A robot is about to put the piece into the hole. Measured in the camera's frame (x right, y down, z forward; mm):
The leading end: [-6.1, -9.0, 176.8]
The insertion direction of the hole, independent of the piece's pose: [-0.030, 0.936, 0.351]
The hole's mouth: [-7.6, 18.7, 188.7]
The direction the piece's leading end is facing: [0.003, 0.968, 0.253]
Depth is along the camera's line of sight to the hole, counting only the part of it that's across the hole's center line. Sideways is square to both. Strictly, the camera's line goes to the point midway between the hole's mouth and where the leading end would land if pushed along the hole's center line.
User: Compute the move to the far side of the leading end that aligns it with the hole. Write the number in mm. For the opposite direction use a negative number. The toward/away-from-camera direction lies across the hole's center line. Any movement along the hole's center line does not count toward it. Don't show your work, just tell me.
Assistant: 1.4

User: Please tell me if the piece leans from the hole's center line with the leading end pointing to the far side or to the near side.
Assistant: Near side

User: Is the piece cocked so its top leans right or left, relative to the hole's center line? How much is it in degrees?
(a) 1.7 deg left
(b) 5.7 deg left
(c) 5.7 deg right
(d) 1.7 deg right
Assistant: a

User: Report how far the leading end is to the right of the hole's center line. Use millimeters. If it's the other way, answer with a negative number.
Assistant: 0.6
